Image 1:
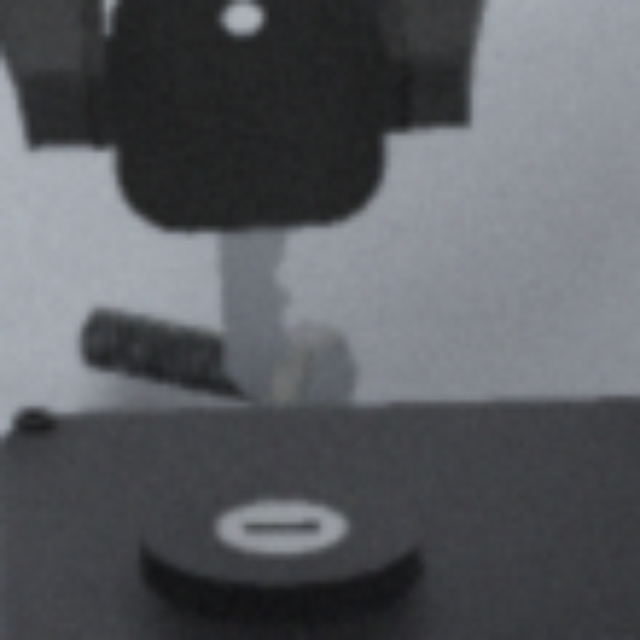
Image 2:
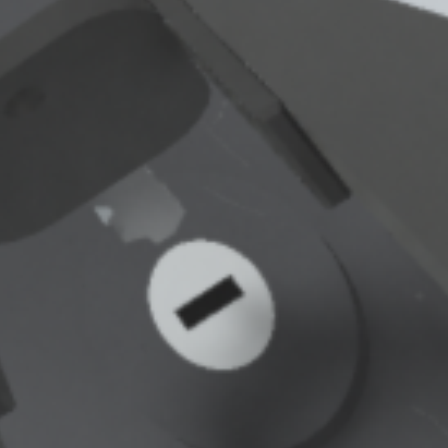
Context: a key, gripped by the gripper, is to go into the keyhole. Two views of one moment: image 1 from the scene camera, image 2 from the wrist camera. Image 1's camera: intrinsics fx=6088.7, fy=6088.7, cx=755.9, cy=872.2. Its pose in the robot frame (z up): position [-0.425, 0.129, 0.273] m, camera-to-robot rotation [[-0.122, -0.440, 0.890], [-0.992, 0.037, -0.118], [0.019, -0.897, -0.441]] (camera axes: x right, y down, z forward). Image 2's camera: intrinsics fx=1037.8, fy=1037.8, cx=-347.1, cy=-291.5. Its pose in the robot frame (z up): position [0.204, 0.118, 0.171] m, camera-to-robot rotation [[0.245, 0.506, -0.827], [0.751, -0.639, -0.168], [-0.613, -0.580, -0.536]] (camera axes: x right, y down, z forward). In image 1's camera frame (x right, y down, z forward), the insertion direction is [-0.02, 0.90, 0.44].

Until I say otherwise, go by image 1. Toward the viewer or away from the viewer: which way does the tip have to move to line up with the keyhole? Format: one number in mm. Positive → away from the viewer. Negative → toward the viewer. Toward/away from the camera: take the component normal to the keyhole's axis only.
2.7
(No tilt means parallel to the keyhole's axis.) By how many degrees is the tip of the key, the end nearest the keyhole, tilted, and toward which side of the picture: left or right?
2° to the right
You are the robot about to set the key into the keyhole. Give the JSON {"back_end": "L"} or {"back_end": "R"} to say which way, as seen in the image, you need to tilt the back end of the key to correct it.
{"back_end": "R"}
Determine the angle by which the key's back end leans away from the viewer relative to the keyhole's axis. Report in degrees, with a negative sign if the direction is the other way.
1
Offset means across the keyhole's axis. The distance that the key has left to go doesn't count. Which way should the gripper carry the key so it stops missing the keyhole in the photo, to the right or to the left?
It should carry it to the right.
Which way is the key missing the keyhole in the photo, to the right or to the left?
It's missing it to the left.
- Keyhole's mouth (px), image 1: x=281, y=527
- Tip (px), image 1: x=262, y=394
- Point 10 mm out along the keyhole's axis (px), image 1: x=280, y=437
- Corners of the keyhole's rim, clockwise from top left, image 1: x=242, y=524, x=319, y=522, x=320, y=531, x=243, y=533
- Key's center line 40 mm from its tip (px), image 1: x=243, y=15
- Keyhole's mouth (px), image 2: x=209, y=302
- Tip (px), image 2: x=160, y=230
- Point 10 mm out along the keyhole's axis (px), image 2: x=179, y=278
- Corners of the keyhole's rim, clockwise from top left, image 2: x=173, y=310, x=230, y=274, x=245, y=294, x=187, y=331
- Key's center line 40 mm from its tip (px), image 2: x=15, y=87
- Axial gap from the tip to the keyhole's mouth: 15.8 mm
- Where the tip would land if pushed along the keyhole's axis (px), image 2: x=207, y=272
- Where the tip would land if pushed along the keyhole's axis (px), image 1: x=264, y=538
